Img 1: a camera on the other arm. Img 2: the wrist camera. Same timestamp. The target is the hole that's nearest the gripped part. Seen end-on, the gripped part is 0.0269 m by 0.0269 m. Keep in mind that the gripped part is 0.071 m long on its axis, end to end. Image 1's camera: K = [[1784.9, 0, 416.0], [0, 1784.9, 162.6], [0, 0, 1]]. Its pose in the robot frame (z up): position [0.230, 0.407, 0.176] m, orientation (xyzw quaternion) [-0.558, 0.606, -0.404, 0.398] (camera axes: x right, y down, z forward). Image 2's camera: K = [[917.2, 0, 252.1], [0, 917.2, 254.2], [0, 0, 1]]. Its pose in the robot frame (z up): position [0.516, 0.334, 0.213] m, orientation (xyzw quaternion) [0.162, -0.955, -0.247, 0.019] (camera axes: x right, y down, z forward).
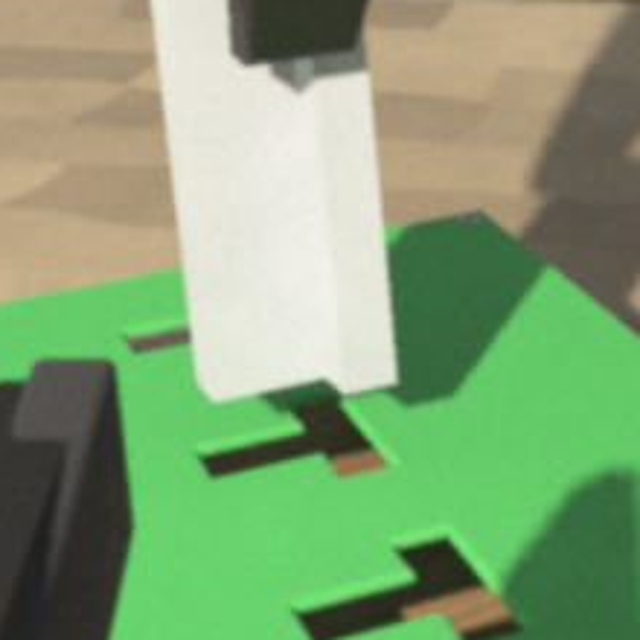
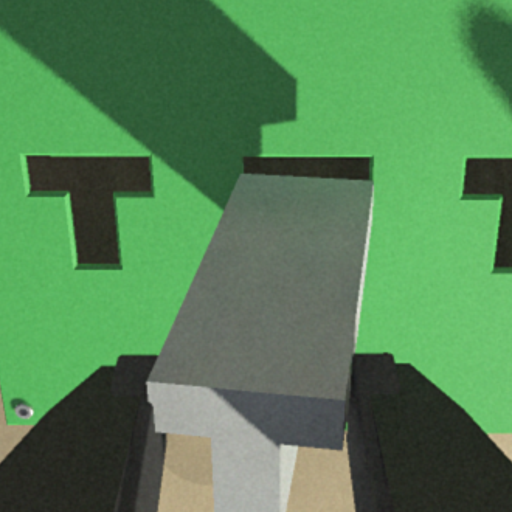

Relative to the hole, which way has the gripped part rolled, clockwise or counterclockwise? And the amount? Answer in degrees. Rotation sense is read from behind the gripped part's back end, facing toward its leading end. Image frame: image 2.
0 deg

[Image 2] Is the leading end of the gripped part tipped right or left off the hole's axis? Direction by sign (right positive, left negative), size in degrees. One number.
+7

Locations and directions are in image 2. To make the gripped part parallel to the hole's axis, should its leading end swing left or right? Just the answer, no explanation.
Left

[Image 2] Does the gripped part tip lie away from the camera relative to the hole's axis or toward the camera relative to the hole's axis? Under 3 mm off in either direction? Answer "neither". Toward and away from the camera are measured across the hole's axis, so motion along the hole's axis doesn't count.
neither
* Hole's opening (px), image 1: [285, 443]
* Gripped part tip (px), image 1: [287, 374]
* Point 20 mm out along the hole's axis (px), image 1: [278, 331]
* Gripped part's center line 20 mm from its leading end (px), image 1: [274, 254]
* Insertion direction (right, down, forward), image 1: [0.03, 0.93, 0.36]
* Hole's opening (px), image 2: [305, 215]
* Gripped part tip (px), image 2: [305, 236]
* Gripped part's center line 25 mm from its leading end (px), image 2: [289, 298]
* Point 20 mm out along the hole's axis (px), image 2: [306, 259]
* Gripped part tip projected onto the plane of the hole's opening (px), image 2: [305, 211]
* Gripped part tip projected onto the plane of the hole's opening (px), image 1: [291, 441]
